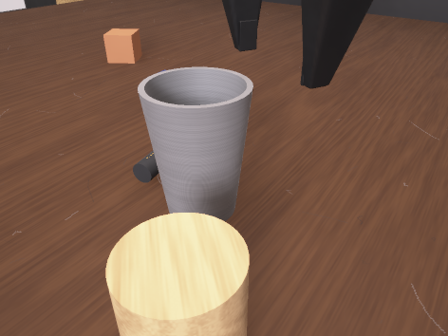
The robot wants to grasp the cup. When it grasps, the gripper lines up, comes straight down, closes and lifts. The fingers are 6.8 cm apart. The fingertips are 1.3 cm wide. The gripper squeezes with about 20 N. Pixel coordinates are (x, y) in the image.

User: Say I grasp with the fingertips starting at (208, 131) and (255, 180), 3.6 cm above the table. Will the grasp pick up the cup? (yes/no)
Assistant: yes
